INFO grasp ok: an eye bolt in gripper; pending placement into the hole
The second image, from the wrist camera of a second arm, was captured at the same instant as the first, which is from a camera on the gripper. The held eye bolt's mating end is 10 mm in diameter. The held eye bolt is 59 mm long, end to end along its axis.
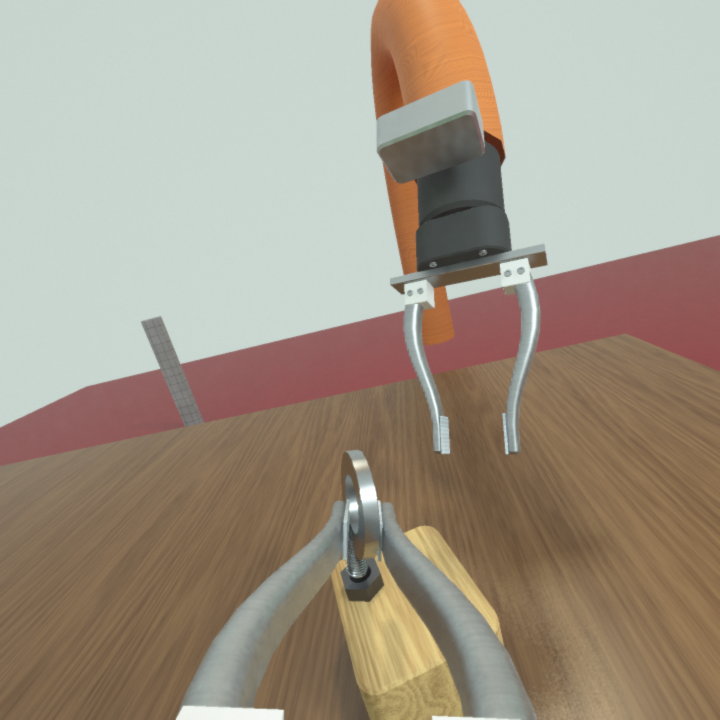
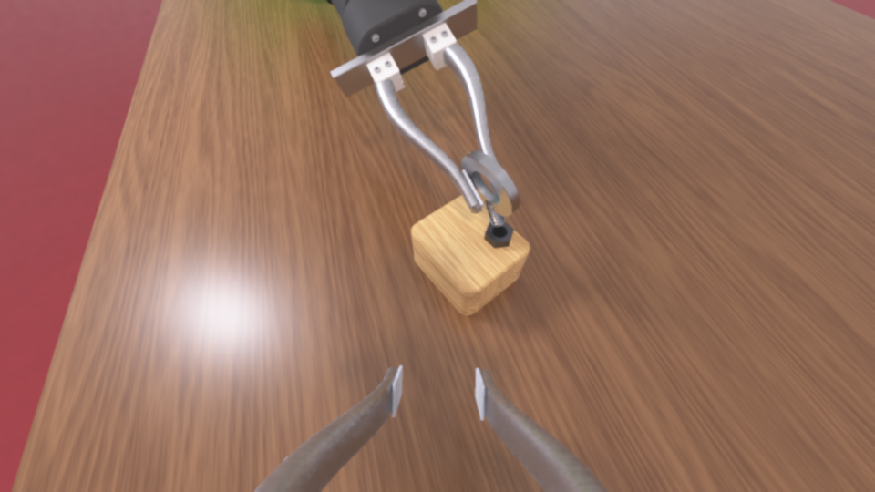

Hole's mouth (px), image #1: x=360, y=572

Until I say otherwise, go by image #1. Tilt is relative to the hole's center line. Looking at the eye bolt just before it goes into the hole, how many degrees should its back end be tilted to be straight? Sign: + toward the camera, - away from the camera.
-8°

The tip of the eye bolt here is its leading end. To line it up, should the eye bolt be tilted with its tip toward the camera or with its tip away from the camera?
Tilt it 8° with its tip toward the camera.
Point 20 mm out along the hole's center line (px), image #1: x=349, y=539

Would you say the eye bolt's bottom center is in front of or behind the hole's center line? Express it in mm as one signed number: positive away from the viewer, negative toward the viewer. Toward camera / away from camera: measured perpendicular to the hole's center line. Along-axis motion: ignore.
-4
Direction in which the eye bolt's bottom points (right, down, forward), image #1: [-0.02, 0.94, 0.35]
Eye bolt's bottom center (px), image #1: x=356, y=569

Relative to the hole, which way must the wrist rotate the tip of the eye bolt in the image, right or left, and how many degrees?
Right, 14 degrees

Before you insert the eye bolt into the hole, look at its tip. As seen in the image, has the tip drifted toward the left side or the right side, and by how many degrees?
The left side, 14 degrees
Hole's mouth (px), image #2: x=499, y=231
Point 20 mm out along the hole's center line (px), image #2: x=504, y=212
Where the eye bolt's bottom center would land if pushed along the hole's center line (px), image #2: x=496, y=226
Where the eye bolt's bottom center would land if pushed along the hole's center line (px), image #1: x=360, y=580
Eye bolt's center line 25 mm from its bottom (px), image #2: x=492, y=198
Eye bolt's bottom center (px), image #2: x=497, y=220
